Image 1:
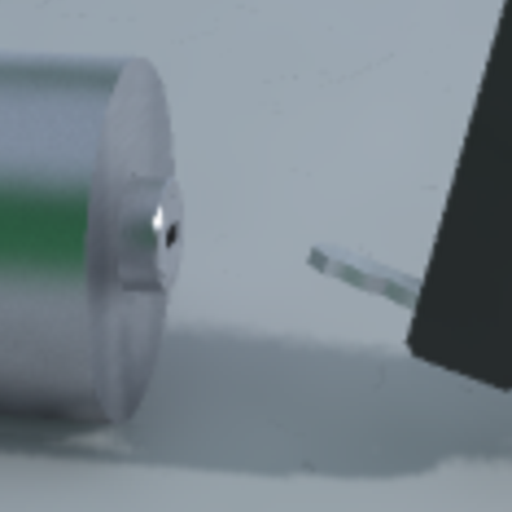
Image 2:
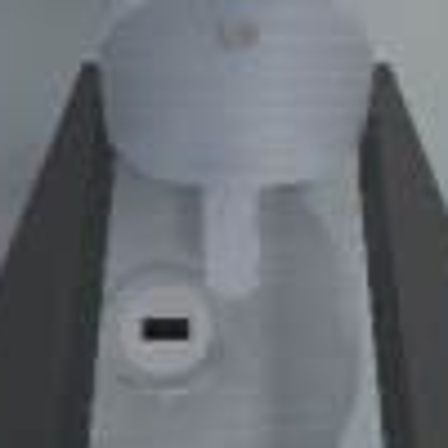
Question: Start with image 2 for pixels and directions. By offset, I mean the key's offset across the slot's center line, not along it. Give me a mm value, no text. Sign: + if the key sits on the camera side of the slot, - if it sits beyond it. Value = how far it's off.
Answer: 2.7
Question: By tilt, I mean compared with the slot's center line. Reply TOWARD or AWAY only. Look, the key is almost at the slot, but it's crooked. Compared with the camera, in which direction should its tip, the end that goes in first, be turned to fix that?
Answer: AWAY
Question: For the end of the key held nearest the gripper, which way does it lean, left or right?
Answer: right
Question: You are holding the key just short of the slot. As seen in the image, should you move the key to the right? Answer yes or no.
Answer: No
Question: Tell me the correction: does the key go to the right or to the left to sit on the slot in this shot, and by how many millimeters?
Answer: To the left, 9.1 millimeters
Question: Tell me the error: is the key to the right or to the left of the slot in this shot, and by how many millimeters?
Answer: To the right, 9.1 millimeters
